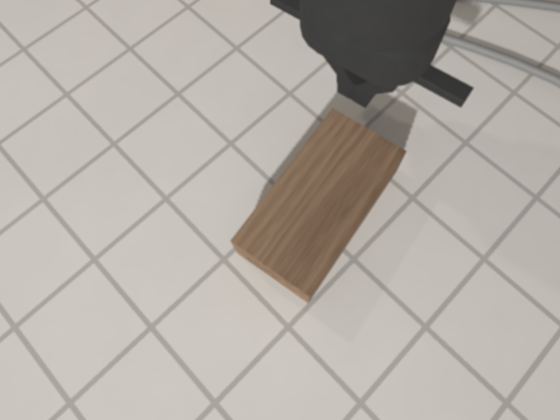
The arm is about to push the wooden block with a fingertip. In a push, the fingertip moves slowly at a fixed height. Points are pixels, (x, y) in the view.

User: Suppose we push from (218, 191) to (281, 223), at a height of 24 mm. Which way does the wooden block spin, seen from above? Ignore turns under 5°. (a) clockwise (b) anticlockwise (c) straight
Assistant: b
